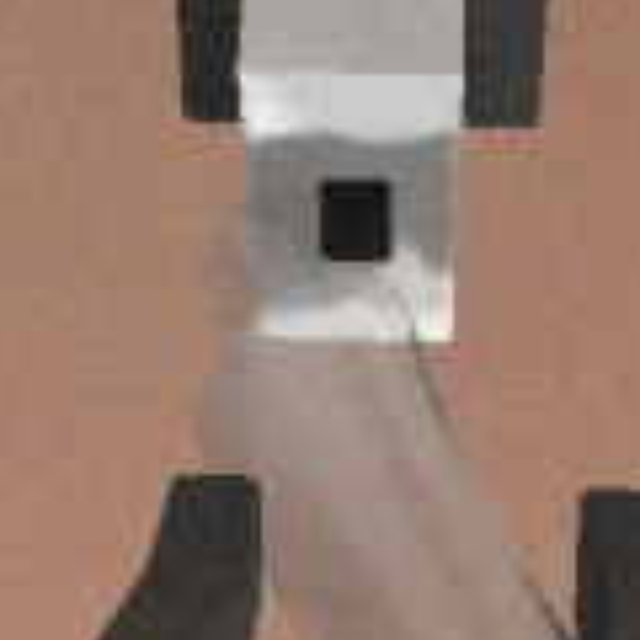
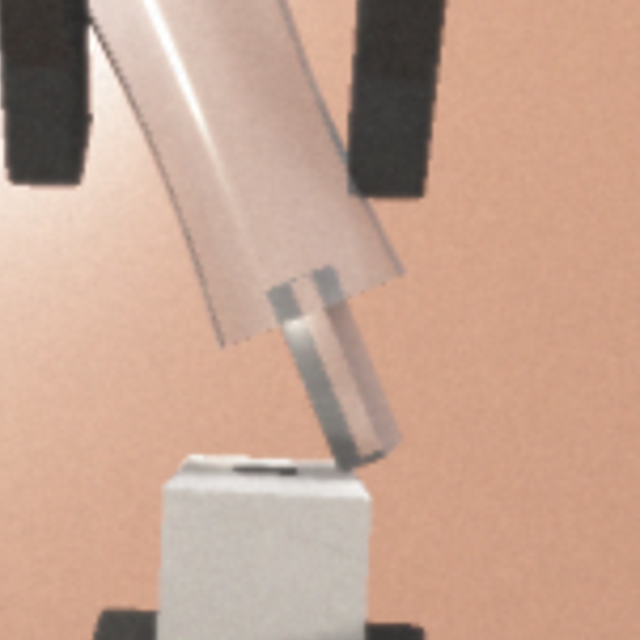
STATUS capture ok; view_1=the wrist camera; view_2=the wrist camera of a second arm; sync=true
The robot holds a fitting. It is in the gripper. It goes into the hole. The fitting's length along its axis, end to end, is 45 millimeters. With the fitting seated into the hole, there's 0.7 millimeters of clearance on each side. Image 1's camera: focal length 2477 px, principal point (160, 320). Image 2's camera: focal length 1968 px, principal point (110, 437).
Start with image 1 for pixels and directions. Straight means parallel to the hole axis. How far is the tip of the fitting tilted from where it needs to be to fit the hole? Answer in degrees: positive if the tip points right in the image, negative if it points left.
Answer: -24.6°
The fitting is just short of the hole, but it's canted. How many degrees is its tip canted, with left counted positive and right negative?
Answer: +24.6°
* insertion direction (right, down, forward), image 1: [0.08, -0.85, 0.52]
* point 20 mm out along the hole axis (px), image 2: (276, 224)
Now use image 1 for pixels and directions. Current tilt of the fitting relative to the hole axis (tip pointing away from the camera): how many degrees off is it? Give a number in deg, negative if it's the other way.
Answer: 2.5
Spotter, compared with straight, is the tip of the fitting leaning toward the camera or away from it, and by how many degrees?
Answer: Away from the camera, 2.5°
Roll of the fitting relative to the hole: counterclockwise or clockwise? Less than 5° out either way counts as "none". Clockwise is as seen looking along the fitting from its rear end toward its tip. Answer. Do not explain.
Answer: clockwise
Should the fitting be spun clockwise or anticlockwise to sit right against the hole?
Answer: anticlockwise
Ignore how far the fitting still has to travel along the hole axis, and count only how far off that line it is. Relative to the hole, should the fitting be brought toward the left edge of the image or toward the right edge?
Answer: It should be brought toward the right edge.
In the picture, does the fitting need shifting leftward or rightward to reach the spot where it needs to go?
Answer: It needs shifting rightward.
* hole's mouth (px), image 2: (265, 469)
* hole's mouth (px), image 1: (355, 221)
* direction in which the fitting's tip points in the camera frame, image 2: [0.38, 0.93, 0.02]
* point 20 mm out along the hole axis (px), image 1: (344, 464)
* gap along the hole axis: 1.4 mm
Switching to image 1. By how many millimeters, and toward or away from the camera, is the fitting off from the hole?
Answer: 1.3 mm away from the camera.
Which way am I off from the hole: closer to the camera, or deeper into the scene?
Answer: Deeper into the scene.
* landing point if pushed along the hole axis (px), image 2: (372, 474)
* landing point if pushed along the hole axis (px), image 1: (237, 224)
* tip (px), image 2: (372, 457)
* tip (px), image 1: (235, 240)
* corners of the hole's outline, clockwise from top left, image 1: (318, 178), (392, 179), (391, 262), (321, 260)
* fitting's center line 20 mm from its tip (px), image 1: (340, 462)
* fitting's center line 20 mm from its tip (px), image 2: (280, 230)
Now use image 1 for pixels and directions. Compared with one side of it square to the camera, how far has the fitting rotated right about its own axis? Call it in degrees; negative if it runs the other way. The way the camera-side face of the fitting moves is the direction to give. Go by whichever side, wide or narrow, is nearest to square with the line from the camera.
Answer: 25.2
